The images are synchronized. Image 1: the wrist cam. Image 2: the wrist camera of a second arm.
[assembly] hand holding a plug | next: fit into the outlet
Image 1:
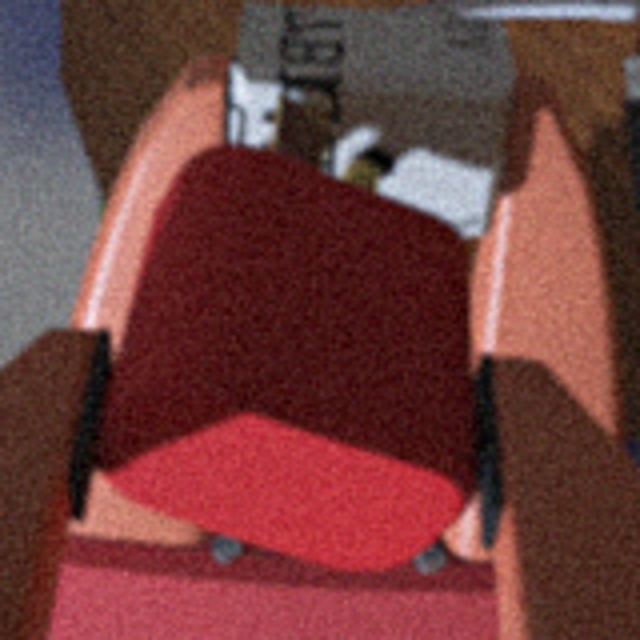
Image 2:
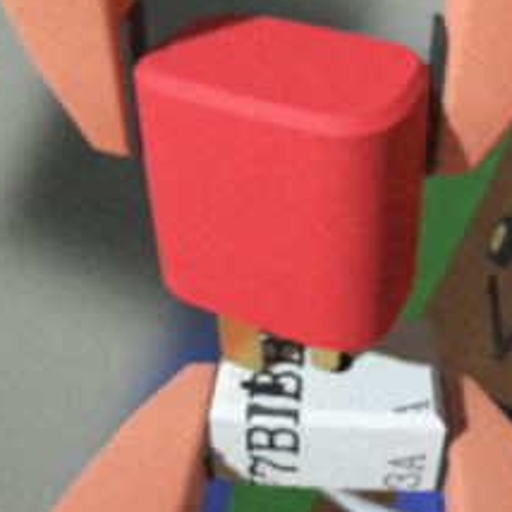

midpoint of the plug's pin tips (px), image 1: [318, 154]
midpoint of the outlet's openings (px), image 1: [329, 161]
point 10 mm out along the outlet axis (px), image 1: [327, 209]
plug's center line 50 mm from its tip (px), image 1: [284, 475]
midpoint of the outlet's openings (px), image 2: [299, 360]
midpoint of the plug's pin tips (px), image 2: [291, 350]
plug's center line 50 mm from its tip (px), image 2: [280, 73]
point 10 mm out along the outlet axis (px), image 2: [299, 313]
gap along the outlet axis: 1 mm
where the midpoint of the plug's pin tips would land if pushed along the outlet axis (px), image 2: [291, 353]
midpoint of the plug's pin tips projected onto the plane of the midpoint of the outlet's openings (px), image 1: [319, 151]
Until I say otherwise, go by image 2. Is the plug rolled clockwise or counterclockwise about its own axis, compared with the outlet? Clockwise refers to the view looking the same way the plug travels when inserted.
clockwise
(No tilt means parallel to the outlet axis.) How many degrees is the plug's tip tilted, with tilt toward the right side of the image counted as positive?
2°
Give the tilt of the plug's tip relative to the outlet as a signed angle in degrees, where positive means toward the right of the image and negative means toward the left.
+2°
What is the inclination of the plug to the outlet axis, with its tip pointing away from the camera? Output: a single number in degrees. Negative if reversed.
4
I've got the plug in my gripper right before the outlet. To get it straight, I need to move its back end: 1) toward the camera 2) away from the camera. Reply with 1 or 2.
2
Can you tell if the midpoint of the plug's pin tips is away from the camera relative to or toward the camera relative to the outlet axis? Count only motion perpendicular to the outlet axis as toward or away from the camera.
away
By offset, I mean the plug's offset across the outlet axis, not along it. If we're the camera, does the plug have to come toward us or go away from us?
toward us
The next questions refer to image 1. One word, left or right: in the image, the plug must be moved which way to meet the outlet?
right
